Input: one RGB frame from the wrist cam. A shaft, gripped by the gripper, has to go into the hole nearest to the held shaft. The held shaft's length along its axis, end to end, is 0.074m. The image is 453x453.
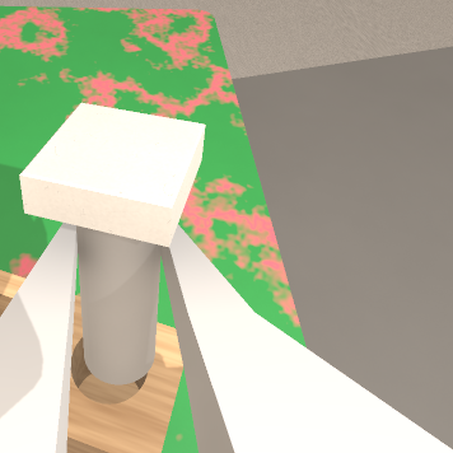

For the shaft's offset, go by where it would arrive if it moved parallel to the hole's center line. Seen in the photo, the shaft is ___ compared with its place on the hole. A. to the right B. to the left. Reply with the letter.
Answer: A

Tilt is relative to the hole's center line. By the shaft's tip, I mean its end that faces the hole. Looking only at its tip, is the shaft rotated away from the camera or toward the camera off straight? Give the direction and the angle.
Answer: Toward the camera, 12.6°

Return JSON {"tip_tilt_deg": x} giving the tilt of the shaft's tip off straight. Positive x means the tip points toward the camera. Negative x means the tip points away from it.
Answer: {"tip_tilt_deg": 12.6}

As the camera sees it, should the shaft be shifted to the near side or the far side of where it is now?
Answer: the near side

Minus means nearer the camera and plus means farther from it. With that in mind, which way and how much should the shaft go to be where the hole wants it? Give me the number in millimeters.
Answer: -1.4 mm

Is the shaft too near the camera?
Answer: No

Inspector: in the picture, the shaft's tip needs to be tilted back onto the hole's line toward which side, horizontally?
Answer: Left

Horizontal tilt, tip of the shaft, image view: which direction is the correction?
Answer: Left
